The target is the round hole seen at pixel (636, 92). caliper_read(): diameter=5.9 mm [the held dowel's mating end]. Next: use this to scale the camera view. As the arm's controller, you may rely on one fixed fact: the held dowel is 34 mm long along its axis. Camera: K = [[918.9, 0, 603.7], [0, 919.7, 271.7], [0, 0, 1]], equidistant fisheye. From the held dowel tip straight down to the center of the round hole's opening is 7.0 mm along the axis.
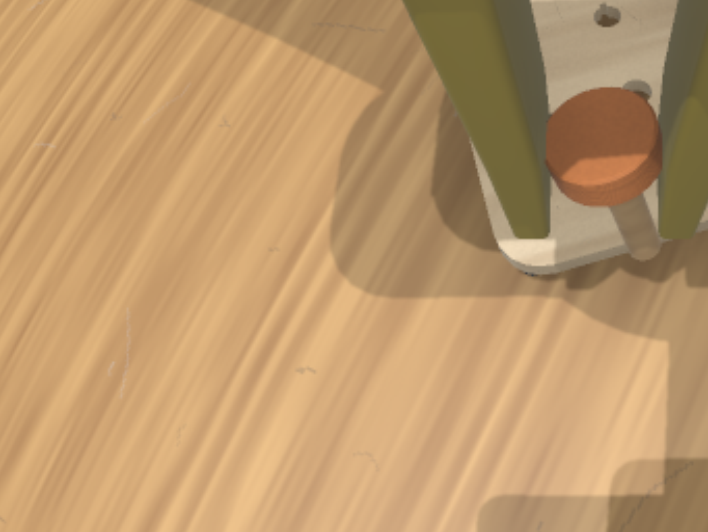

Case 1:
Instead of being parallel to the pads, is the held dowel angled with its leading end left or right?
Right
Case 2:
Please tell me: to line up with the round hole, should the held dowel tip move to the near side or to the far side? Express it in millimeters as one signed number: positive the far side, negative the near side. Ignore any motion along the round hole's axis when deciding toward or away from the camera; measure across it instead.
37.5
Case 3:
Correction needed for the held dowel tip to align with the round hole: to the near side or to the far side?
Far side
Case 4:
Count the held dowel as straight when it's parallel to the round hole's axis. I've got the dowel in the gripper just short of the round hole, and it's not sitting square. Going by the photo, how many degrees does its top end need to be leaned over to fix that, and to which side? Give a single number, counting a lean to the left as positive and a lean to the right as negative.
-10°
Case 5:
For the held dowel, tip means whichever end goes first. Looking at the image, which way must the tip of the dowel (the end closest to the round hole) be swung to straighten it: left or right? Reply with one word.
left
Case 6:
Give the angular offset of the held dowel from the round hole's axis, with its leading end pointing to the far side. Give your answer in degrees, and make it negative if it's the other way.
-5
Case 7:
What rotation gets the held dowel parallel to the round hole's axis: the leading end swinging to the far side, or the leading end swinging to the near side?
Far side
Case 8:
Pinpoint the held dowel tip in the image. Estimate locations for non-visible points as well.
(645, 247)
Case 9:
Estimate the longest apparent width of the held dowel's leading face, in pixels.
27
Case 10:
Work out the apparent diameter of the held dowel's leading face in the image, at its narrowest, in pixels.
23
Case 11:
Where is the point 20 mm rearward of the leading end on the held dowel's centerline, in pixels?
(619, 185)
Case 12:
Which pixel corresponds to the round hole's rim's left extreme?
(620, 93)
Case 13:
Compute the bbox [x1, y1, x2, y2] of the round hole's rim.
[620, 79, 651, 105]
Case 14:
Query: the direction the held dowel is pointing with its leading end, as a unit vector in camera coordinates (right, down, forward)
[0.24, 0.46, 0.86]
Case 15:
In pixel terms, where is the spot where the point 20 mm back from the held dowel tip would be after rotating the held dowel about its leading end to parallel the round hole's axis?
(641, 191)
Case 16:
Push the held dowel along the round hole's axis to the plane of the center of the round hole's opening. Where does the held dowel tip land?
(646, 263)
